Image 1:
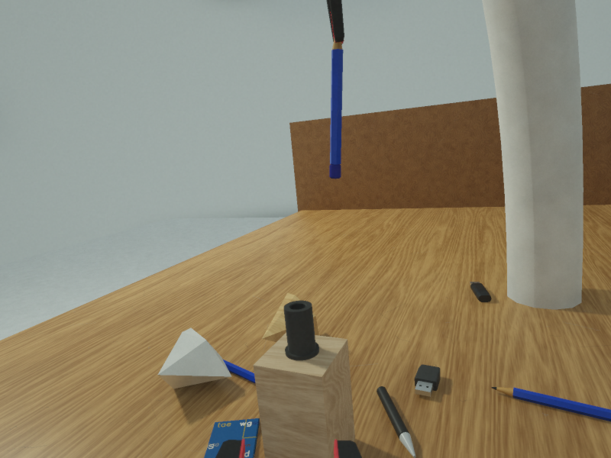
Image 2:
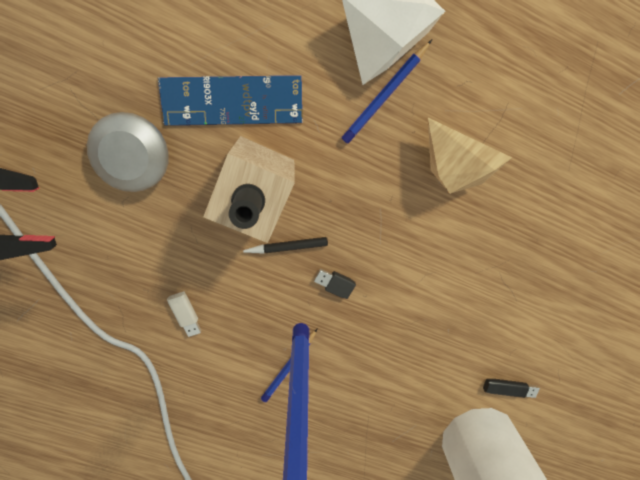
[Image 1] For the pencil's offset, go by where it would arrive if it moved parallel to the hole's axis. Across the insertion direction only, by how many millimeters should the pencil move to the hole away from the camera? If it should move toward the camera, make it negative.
-31.8 mm
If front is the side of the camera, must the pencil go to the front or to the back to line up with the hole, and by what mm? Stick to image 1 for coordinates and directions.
To the front, 31.8 mm.
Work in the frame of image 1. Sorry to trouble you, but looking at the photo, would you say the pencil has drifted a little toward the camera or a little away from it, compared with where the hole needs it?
away
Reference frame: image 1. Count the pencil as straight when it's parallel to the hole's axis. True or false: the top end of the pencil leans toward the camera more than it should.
True
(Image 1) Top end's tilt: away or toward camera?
toward
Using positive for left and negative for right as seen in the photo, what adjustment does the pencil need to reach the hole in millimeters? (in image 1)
+31.1 mm
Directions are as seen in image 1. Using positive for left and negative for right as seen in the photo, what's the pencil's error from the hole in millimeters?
-31.1 mm
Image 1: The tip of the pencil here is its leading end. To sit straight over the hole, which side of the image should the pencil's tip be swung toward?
Right
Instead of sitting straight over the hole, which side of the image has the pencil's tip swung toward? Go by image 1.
Left
